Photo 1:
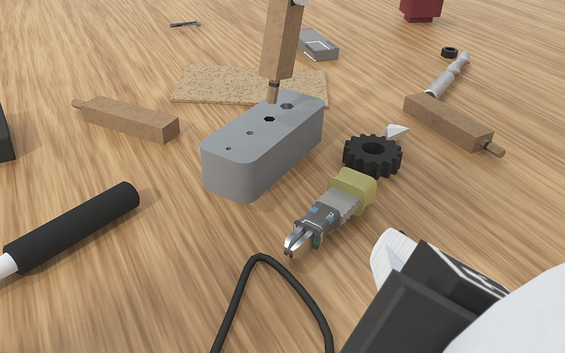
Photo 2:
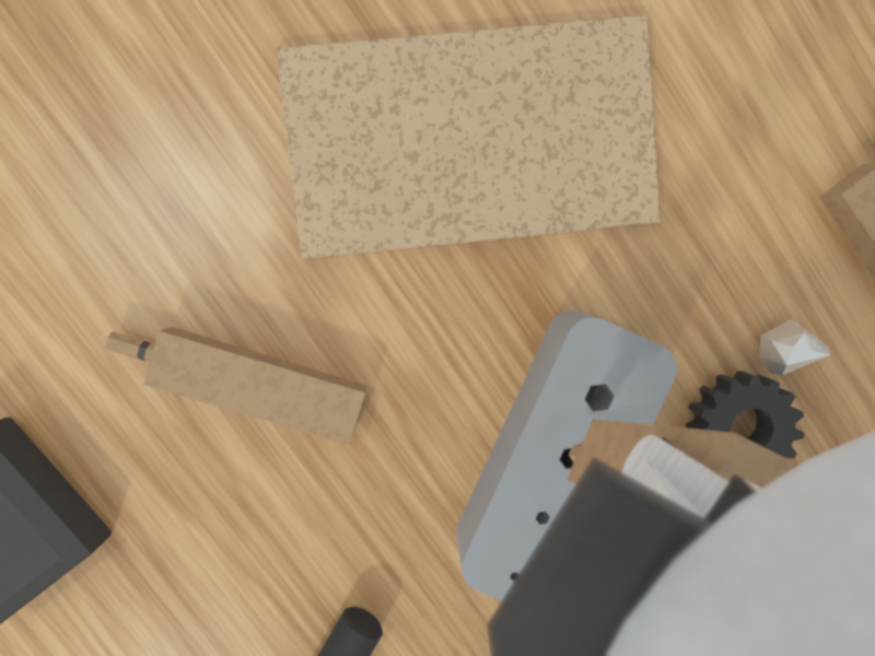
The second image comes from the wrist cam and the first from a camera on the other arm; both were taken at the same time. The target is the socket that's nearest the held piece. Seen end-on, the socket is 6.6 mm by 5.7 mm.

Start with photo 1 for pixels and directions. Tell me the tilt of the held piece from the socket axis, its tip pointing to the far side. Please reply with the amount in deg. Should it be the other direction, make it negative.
-11
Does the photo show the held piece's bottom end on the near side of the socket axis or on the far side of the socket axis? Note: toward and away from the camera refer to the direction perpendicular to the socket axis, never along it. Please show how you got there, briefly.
Photo 1: tip at (271, 102), socket at (269, 118)
Photo 2: tip at (578, 453), socket at (570, 458)
Let g be the gap along the axis, d the offset away from photo 1's camera, and s the offset to the right in photo 1
s ≈ 0.8 mm
In photo 1 it looks 9.5 mm out along the axis: 0.88 g + 0.48 d = 9.5
In photo 2 it looks 0.3 mm out along the axis: 0.37 g - 0.8 d + 0.47 s = 0.3
Solving: g = 8.6 mm, d = 4.1 mm
=> Far side
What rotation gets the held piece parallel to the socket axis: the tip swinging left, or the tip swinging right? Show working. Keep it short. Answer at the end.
Tip at (271, 102)
50 mm back along its center line: (285, 15)
If it were straight, that would be at (273, 17)
The difference has a component of 12.0 px right
At about 1.85 px/mm, that's 12.0 / 1.85 = 6.5 mm
Its rear end leans asin(6.5 / 50) = 7° that way, so its tip points left
=> Right
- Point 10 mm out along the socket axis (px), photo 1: (269, 103)
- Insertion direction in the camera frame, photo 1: [-0.04, 0.82, 0.57]
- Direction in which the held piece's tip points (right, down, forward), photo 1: [-0.16, 0.90, 0.41]
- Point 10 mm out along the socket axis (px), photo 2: (579, 468)
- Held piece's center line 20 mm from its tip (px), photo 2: (605, 460)
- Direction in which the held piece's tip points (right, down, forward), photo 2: [-0.15, 0.09, 0.98]
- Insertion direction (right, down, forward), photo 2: [-0.04, -0.11, 0.99]
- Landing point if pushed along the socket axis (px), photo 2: (571, 445)
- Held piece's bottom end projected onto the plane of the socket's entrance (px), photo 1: (270, 115)
